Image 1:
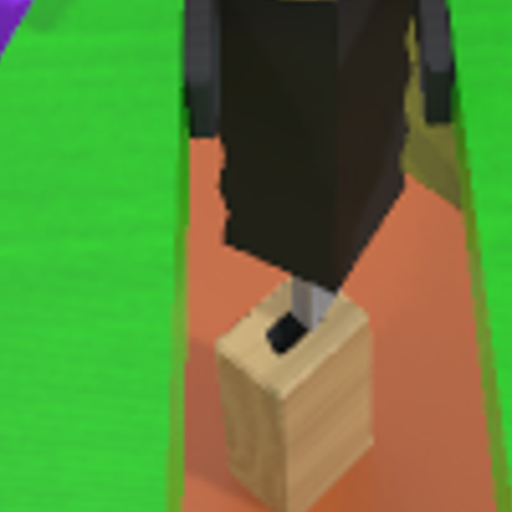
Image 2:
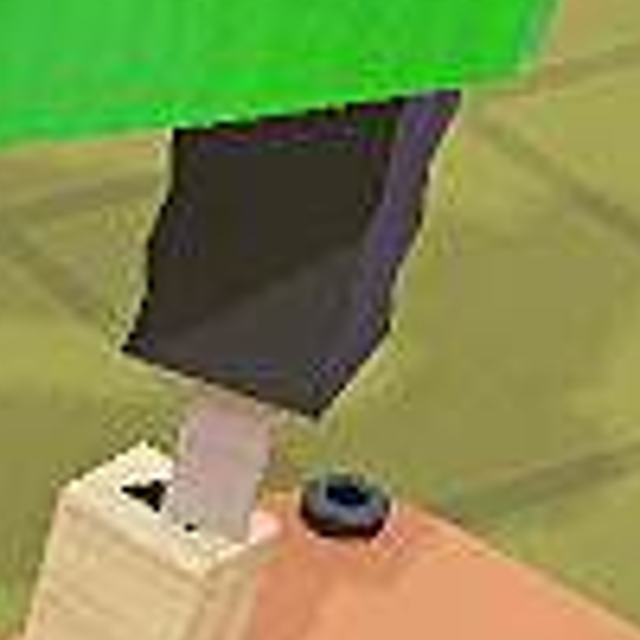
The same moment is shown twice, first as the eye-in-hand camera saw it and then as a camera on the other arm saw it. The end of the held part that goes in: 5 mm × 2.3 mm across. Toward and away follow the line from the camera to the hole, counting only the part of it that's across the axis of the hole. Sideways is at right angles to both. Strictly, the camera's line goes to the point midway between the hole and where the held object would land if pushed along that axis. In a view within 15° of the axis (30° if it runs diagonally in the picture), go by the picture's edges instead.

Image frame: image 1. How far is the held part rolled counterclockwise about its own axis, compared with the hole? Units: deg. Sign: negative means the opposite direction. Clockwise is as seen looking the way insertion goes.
+15

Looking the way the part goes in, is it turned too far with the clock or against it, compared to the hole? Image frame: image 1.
Against it

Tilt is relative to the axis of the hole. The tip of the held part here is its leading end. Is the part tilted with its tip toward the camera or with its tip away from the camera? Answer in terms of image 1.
It's tilted 2° with its tip away from the camera.

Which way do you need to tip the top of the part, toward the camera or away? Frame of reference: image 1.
away

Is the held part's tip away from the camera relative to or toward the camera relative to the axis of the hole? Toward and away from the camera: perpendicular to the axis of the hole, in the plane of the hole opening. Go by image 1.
away

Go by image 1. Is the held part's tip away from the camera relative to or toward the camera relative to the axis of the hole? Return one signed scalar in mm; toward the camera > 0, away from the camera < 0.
-2

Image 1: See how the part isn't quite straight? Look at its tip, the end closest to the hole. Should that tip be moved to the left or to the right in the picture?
Right

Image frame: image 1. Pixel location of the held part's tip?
(315, 304)

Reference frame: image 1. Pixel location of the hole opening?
(292, 327)

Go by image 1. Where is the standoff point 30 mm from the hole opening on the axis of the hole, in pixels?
(274, 64)

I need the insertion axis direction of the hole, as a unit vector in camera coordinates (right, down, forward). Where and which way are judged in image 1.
[0.00, 0.76, 0.65]

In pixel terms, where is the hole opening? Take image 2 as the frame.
(170, 502)

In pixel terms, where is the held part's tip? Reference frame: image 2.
(208, 520)

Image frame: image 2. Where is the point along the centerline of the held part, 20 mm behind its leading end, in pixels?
(291, 207)

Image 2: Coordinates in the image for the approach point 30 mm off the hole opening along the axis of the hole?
(311, 1)

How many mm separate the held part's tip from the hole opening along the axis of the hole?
0 mm

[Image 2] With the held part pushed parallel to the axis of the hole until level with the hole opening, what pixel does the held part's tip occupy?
(207, 523)

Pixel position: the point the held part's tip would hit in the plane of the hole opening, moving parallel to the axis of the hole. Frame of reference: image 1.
(315, 306)
